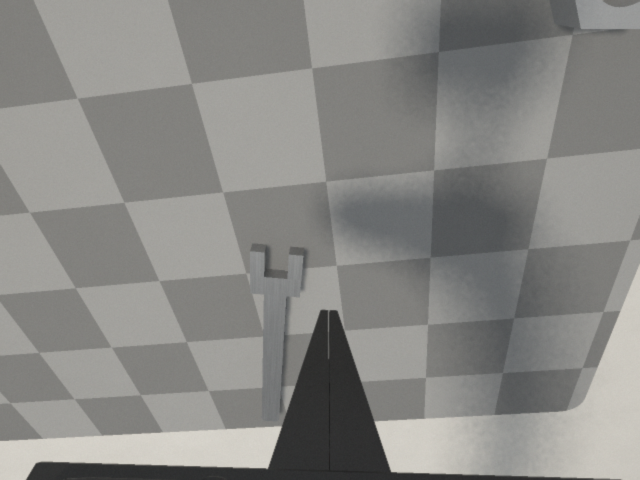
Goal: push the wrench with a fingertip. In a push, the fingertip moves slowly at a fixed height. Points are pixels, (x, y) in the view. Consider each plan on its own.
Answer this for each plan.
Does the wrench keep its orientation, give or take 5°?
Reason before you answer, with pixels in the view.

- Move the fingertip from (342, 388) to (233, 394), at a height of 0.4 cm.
Center of mass: (273, 339)
Looking along the push, its line passes 5.5 cm left of the center of mass.
Pushing on the left turns it clockwise.
Answer: No

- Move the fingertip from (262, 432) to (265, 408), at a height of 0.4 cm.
Center of mass: (273, 339)
The line of the push goes through the center of mass.
That leaves almost no lever to turn it.
Answer: Yes

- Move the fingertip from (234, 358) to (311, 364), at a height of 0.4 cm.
Center of mass: (273, 339)
Looking along the push, its line passes 2.2 cm right of the center of mass.
Pushing on the right turns it counterclockwise.
Answer: No

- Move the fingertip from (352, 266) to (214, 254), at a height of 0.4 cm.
Center of mass: (273, 339)
Looking along the push, its line passes 6.6 cm right of the center of mass.
Pushing on the right turns it counterclockwise.
Answer: No

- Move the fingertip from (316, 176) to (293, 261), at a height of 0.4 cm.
Center of mass: (273, 339)
Looking along the push, its line passes 0.1 cm right of the center of mass.
That leaves almost no lever to turn it.
Answer: Yes

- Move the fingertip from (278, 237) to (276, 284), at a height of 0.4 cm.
Center of mass: (273, 339)
The line of the push goes through the center of mass.
That leaves almost no lever to turn it.
Answer: Yes

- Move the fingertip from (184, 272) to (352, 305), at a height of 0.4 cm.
Center of mass: (273, 339)
Looking along the push, its line passes 4.2 cm left of the center of mass.
Pushing on the left turns it clockwise.
Answer: No

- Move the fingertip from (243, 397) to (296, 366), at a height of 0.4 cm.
Center of mass: (273, 339)
Looking along the push, its line passes 3.0 cm right of the center of mass.
Pushing on the right turns it counterclockwise.
Answer: No
